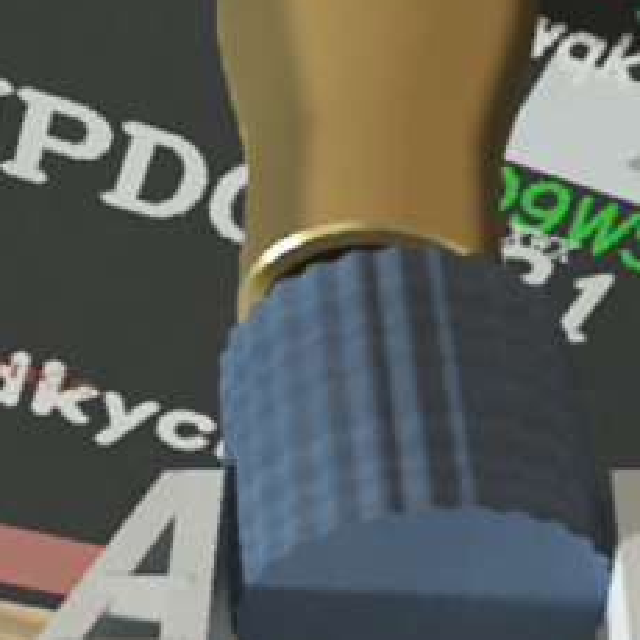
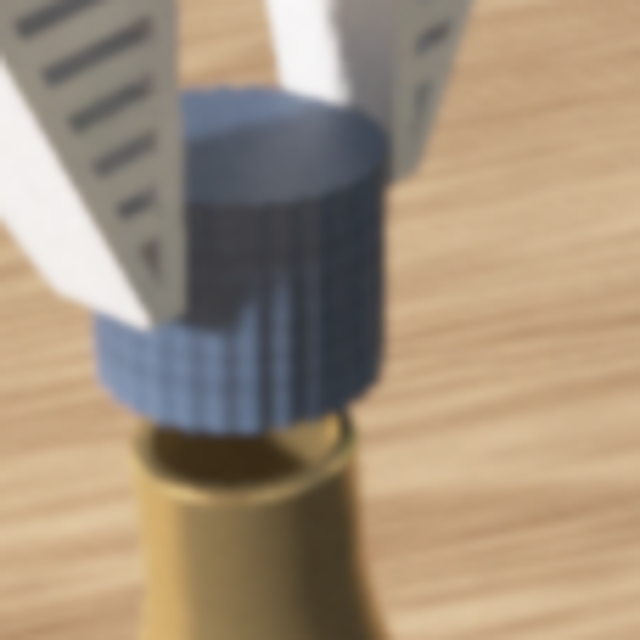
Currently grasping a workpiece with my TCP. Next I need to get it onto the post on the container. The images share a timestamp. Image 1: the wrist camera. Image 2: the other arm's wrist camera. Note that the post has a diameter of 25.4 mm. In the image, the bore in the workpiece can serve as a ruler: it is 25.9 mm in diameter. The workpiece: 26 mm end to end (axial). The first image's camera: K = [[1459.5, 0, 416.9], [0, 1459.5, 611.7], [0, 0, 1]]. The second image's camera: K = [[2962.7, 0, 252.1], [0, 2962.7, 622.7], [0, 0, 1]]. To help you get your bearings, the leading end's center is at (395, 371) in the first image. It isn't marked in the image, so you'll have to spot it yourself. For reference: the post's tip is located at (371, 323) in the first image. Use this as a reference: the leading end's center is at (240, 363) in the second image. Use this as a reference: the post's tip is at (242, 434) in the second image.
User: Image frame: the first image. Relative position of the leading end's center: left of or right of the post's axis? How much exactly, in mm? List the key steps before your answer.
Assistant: Leading end at (395, 371), post at (371, 323)
Gap along the axis ≈ 7.3 mm
Pushed straight on, it lands at (396, 310)
Its miss has a component of 24.4 px right
Scale that way ≈ 10.64 px/mm
Offset = 24.4 / 10.64 = 2.3 mm
=> 2.3 mm right
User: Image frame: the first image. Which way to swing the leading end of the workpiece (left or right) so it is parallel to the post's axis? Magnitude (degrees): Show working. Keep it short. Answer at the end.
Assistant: Leading end at (395, 371)
20 mm back along its center line: (418, 556)
If it were straight, that would be at (393, 556)
The difference has a component of 24.4 px right
At about 11.89 px/mm, that's 24.4 / 11.89 = 2.1 mm
Its rear end leans asin(2.1 / 20) = 6° that way, so its leading end points left
=> 6° right
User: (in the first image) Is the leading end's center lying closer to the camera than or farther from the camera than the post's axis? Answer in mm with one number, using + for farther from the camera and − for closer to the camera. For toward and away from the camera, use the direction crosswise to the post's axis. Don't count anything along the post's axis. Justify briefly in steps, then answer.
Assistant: The first image: leading end at (395, 371), post at (371, 323)
The second image: leading end at (240, 363), post at (242, 434)
Let g be the gap along the axis, d the offset away from the first image's camera, and s the offset to the right in the first image
s ≈ 2.3 mm
In the first image it looks 4.2 mm out along the axis: 0.75 g + 0.66 d - 0.01 s = 4.2
In the second image it looks 7.7 mm out along the axis: 0.84 g - 0.4 d + 0.36 s = 7.7
Solving: g = 7.3 mm, d = -1.9 mm
=> -1.9
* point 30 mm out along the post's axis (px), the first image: (366, 595)
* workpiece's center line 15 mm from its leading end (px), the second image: (238, 237)
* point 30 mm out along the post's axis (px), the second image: (218, 191)
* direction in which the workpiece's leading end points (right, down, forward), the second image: [0.01, 0.84, 0.54]
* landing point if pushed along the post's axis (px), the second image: (246, 419)
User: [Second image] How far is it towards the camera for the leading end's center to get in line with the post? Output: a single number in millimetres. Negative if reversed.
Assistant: 2.9
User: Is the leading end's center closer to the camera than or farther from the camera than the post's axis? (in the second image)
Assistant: farther
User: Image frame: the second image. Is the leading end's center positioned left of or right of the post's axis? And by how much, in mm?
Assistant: 0.5 mm right
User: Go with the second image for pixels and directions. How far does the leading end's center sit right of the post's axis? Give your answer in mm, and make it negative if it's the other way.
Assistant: 0.5
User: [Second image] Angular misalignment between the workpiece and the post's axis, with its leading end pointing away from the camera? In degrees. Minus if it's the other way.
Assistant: -4
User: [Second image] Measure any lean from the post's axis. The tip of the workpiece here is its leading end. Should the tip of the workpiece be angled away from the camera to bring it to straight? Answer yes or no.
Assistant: yes
